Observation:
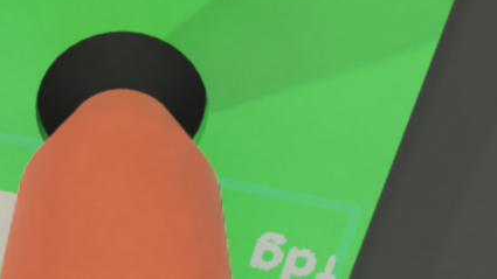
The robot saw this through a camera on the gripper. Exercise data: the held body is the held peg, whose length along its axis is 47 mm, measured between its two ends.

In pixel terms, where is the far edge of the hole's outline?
[123, 185]
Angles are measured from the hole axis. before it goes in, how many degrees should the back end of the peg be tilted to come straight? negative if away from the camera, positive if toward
+3.3°
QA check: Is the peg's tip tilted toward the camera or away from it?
The tip is tilted 3.3° toward the camera.
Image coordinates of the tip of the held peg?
[122, 136]
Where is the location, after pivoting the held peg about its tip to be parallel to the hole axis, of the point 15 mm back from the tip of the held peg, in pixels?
[123, 206]
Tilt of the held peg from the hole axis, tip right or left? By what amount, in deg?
2.1 degrees right
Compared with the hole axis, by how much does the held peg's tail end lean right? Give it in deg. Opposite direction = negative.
-2.1
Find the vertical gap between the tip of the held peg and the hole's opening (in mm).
6.8
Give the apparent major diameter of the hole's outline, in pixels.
173
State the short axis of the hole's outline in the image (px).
154
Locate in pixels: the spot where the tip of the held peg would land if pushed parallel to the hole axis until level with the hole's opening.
[121, 111]
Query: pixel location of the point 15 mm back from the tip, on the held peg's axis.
[119, 213]
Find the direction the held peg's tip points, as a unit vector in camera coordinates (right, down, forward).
[0.04, -0.37, 0.93]
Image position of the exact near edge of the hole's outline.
[120, 31]
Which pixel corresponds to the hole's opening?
[121, 110]
